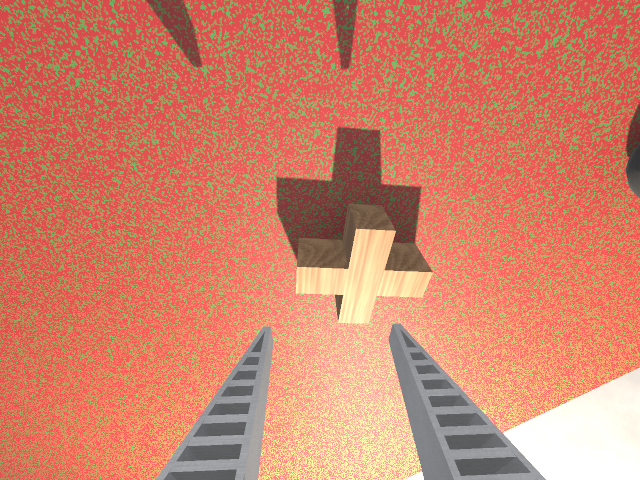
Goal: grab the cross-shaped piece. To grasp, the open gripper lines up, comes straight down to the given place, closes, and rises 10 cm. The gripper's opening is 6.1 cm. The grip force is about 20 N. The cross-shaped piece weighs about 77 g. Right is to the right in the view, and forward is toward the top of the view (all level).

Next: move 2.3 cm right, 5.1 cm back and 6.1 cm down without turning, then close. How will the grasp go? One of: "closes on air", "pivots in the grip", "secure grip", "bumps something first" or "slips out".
secure grip

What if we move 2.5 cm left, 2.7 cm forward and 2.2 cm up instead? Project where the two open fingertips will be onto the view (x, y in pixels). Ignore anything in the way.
(190, 344) and (352, 340)

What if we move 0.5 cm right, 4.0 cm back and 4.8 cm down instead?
(292, 311) and (372, 309)
